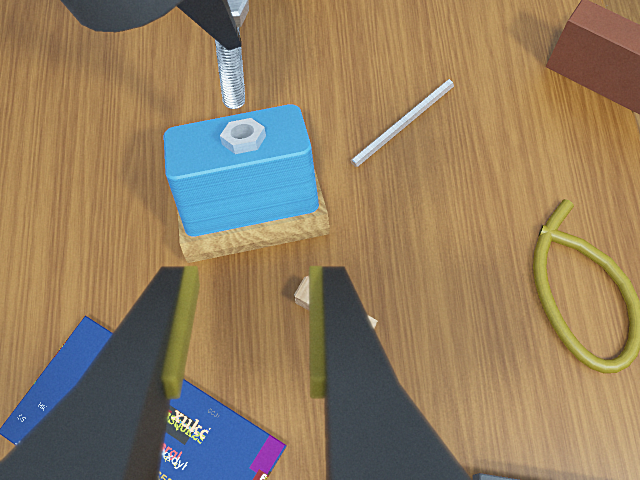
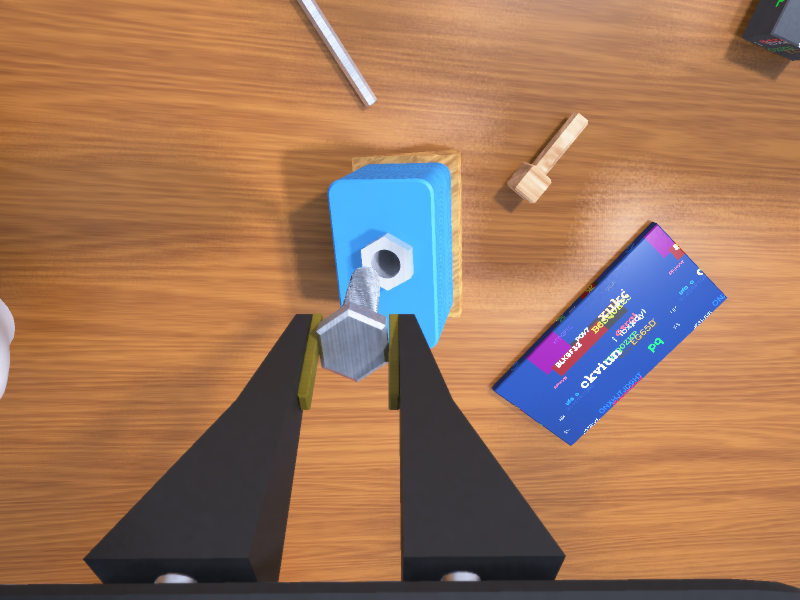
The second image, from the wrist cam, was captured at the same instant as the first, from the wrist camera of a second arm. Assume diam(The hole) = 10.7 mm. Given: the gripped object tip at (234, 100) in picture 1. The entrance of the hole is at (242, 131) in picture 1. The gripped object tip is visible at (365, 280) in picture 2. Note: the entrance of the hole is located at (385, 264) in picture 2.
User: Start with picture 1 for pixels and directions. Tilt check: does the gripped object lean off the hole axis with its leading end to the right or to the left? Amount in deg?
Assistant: Left, 4°
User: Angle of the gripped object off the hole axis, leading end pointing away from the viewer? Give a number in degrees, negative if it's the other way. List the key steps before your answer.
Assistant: If it were straight, the gripped object would be seen about 56° from end-on
It's seen about 41° from end-on
Its rear end leans 56 - 41 = 15° toward the viewer, so its leading end points away from the viewer
Final answer: 15
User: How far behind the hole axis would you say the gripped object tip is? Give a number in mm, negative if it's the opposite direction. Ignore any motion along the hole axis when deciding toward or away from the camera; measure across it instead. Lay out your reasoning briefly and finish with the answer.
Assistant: Picture 1: leading end at (234, 100), hole at (242, 131)
Picture 2: leading end at (365, 280), hole at (385, 264)
Let g be the gap along the axis, d the offset away from picture 1's camera, and s the offset to the right in picture 1
s ≈ -0.5 mm
In picture 1 it looks 13.5 mm out along the axis: 0.81 g + 0.59 d = 13.5
In picture 2 it looks -1.7 mm across the axis (right is positive): -0.74 d - 0.67 s = -1.7
Solving: g = 14.7 mm, d = 2.8 mm
Final answer: 2.8
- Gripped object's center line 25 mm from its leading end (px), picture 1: (229, 58)
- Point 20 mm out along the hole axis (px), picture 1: (233, 93)
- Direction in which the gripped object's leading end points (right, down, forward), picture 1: [-0.03, 0.48, 0.88]
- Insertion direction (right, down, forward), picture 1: [0.10, 0.68, 0.73]
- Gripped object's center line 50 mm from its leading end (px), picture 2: (354, 340)
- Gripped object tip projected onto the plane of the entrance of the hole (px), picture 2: (378, 265)
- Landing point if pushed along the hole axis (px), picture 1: (240, 127)
